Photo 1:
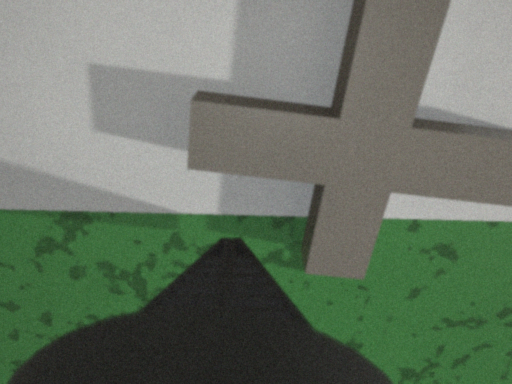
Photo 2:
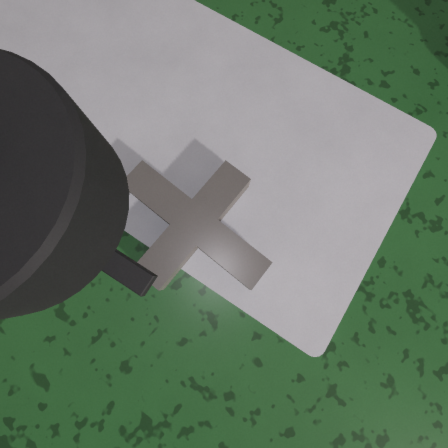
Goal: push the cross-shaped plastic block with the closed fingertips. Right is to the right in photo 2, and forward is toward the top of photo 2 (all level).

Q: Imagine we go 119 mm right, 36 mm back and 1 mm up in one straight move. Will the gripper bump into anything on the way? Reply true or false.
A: true
